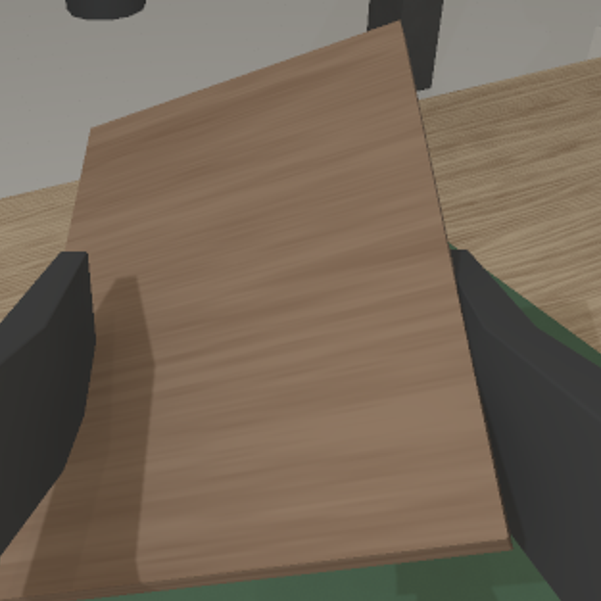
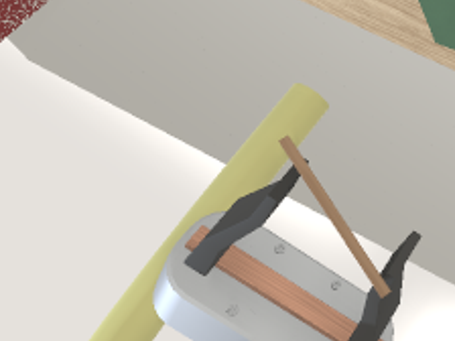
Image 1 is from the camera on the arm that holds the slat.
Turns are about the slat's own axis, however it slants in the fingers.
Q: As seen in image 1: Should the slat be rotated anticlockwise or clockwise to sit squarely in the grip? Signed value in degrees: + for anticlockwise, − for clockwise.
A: -21
